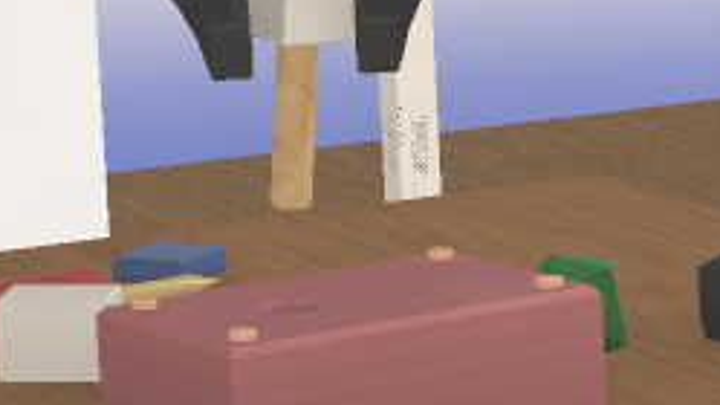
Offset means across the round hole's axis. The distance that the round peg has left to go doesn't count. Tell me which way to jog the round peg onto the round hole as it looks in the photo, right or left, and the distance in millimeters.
Left, 1.1 millimeters
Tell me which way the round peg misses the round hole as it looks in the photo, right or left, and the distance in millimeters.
Right, 1.1 millimeters
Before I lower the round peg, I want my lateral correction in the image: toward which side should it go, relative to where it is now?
The left.
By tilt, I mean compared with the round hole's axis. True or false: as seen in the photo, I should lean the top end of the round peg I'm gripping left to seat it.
True
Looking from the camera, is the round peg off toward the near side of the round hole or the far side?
Far side
